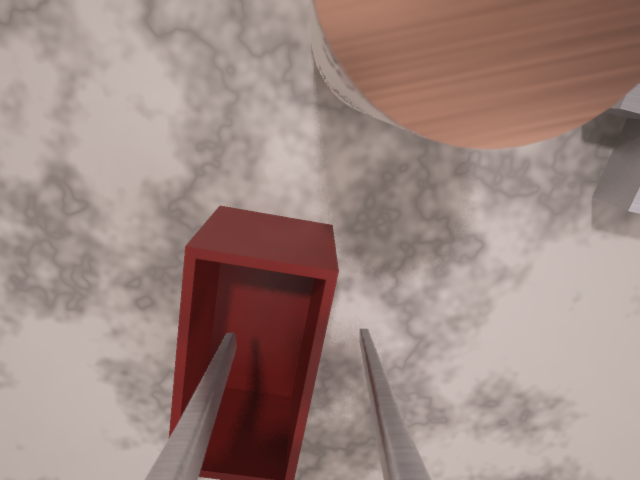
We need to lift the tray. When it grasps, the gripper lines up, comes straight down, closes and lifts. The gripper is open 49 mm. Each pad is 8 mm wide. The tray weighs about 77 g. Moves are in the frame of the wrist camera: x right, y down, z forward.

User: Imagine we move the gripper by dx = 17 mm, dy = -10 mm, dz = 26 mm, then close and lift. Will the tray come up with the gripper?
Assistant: Yes.

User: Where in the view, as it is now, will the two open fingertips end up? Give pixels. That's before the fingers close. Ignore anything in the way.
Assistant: (283, 303) and (390, 300)

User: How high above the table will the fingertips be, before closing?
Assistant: 25 mm
